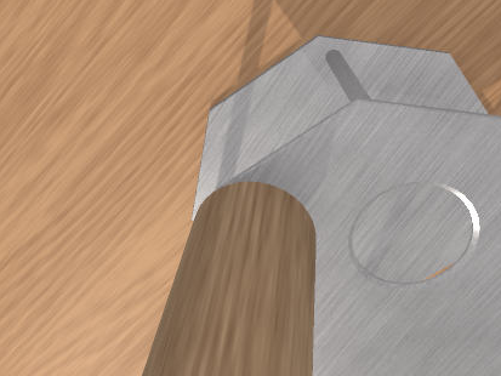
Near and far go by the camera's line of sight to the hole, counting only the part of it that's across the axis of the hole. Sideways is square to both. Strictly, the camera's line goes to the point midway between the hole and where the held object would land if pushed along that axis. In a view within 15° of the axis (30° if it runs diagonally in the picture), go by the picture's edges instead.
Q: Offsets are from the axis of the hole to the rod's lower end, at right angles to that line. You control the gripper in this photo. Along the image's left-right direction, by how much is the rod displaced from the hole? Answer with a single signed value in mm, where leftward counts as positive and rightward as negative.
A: +37.3 mm

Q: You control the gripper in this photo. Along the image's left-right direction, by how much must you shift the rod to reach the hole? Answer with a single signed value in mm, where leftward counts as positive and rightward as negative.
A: -37.3 mm

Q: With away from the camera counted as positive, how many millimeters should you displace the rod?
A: 20.0 mm

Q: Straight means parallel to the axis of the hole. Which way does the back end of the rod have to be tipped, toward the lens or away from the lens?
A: Away from the lens

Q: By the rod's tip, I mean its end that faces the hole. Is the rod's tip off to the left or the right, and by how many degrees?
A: The right, 10.7°

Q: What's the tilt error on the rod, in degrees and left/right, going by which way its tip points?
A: 10.7° right

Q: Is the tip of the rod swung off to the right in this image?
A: Yes.
